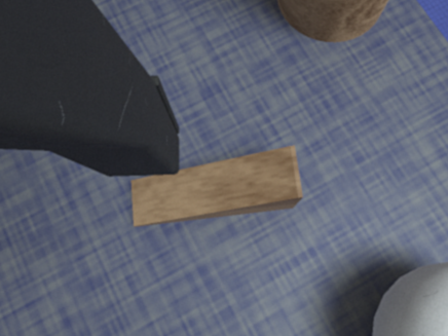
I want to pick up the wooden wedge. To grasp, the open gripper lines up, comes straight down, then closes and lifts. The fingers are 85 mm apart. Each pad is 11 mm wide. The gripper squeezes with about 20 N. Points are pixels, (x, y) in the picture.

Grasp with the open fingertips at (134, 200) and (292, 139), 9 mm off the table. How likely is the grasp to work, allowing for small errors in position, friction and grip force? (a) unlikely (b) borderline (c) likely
a
